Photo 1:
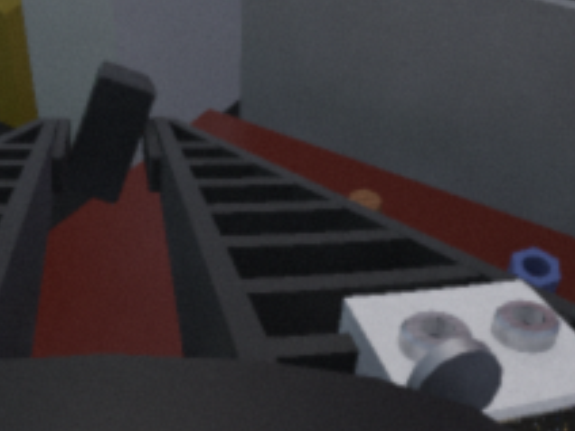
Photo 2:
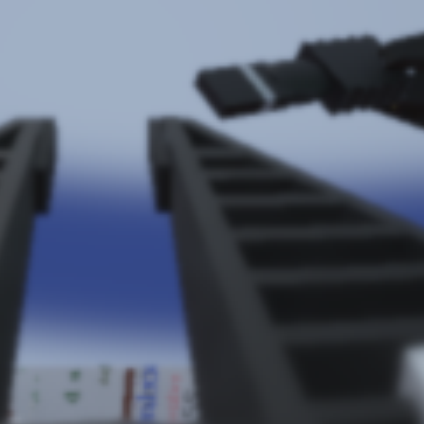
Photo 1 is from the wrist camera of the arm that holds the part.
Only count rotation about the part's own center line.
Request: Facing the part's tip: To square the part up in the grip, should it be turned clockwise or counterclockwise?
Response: Clockwise
